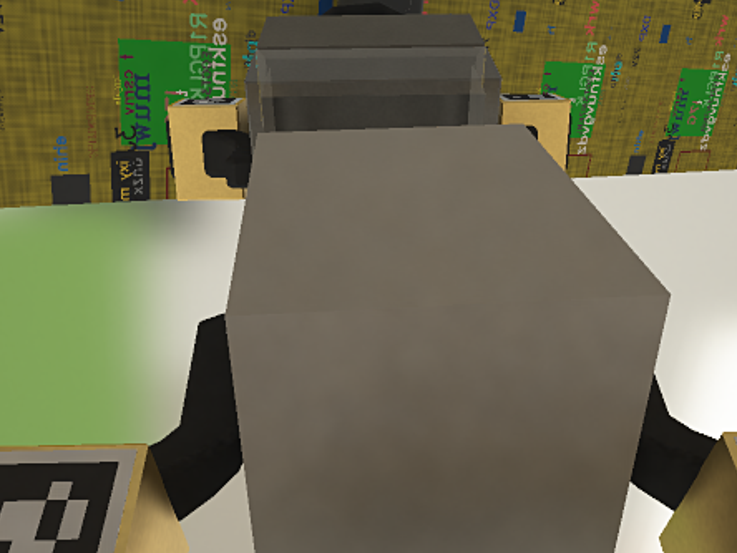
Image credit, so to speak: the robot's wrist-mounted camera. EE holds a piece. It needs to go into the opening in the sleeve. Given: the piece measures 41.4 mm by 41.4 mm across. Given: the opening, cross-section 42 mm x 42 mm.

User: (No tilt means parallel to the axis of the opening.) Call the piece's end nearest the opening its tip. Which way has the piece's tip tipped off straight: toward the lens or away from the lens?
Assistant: Away from the lens, by 4.9°.

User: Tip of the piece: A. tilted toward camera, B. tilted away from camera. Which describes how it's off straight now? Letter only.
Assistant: B

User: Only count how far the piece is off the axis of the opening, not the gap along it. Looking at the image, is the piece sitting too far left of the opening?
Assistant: No

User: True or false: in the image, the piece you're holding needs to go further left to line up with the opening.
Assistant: True

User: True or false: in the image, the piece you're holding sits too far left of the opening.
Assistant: False

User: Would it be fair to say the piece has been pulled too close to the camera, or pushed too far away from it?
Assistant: pulled

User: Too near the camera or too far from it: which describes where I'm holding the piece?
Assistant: Too near the camera.

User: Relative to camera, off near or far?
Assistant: Near

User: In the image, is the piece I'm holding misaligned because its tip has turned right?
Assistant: No

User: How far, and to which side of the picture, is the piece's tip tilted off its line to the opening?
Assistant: 3.6° to the left
